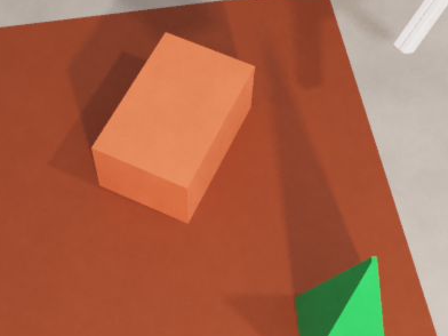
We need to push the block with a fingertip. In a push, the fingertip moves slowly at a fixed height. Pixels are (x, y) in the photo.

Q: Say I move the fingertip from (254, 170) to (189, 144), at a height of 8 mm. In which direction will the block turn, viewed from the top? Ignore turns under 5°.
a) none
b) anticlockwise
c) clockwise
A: a

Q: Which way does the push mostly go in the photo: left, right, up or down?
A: left
